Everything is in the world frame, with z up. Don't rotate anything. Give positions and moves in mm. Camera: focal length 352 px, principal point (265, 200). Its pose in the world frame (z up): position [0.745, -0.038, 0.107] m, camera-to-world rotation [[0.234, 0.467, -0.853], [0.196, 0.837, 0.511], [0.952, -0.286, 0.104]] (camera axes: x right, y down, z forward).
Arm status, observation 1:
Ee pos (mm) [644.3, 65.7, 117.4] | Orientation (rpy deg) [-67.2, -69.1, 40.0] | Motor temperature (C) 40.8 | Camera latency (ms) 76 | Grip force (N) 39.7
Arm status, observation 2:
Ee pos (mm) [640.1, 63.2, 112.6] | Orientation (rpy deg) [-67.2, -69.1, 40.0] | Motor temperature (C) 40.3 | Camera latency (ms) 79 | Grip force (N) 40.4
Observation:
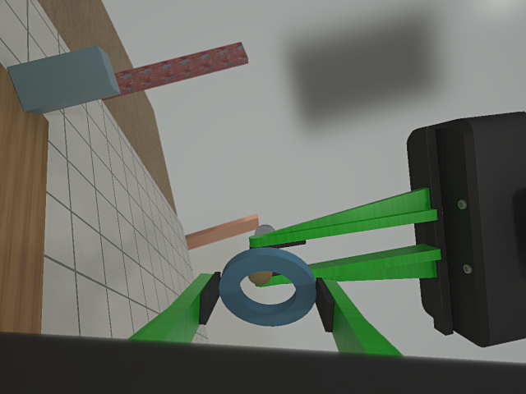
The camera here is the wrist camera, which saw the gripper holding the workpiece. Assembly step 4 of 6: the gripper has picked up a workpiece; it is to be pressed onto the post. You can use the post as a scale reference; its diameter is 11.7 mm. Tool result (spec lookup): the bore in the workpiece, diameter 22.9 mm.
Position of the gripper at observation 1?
[644.3, 65.7, 117.4]
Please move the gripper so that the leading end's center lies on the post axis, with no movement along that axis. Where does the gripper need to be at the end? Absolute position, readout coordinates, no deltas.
[639.2, 62.8, 108.6]
